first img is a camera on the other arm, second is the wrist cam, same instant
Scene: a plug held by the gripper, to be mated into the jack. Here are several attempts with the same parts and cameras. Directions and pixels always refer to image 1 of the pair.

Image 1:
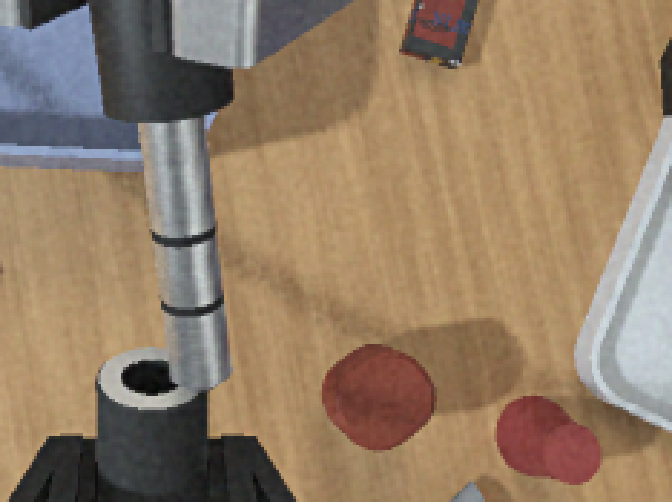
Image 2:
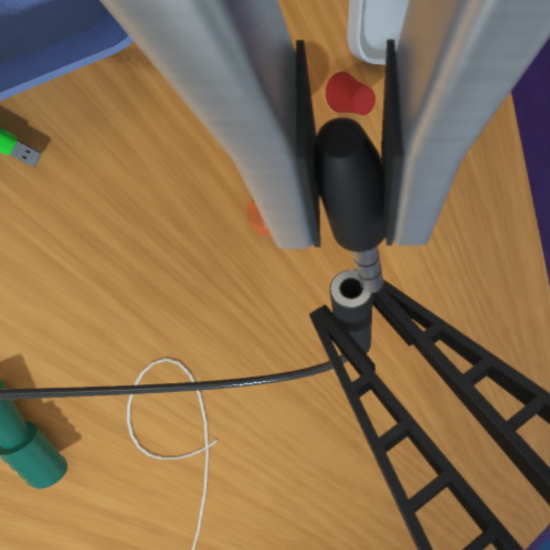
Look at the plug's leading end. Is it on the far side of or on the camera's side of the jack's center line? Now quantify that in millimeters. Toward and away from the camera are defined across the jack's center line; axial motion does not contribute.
Camera's side, 2.8 mm
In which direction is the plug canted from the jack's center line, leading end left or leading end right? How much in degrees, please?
Right, 7°
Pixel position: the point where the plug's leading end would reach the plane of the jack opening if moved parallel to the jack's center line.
(201, 393)

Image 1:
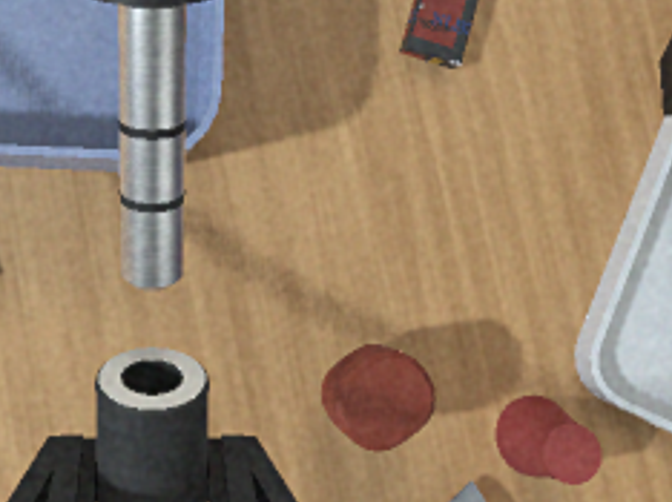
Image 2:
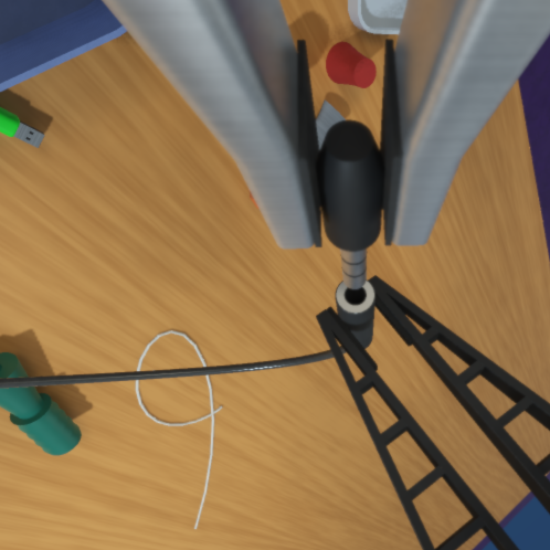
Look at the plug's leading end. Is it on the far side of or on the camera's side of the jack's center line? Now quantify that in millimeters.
0.0 mm
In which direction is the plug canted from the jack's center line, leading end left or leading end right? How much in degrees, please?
0°
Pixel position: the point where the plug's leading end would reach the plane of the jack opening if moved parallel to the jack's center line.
(152, 377)

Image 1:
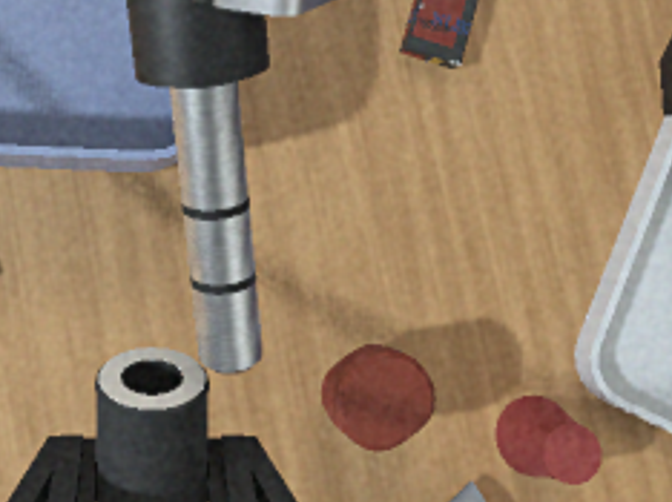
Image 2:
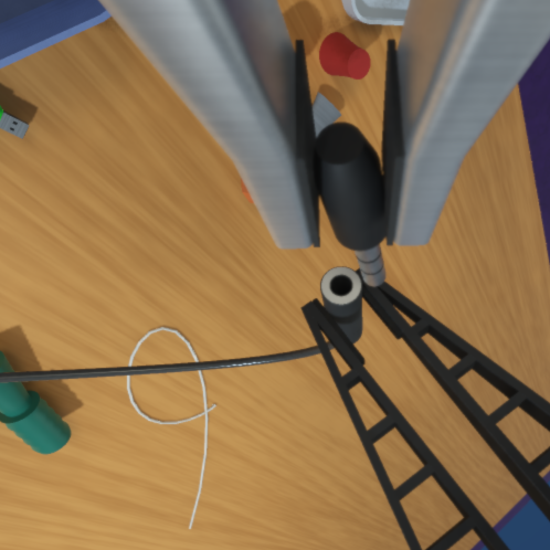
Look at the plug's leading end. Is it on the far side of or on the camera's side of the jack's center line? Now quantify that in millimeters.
Camera's side, 4.8 mm
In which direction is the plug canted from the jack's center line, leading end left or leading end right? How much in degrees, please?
Right, 6°
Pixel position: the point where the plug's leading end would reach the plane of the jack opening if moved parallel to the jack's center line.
(230, 406)
